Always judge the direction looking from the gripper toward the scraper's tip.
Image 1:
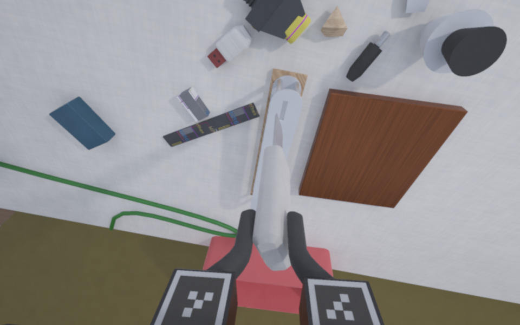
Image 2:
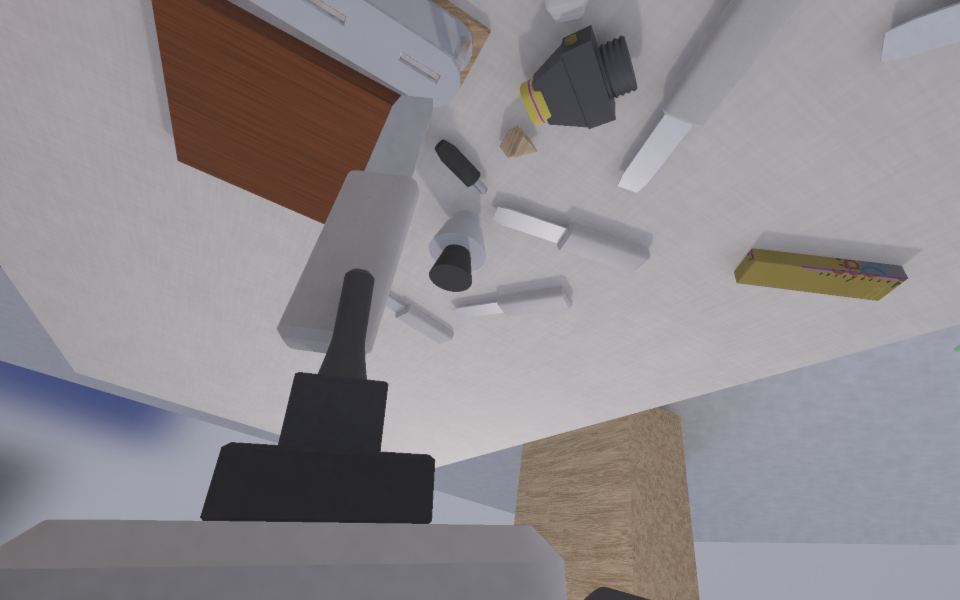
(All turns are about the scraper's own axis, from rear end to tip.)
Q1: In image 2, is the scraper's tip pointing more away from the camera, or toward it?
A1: away
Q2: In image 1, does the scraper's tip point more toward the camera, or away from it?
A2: away
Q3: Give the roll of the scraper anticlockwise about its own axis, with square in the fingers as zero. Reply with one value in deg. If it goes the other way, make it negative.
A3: 18
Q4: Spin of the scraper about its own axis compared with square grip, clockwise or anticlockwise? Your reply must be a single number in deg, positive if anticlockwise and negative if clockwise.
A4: 18
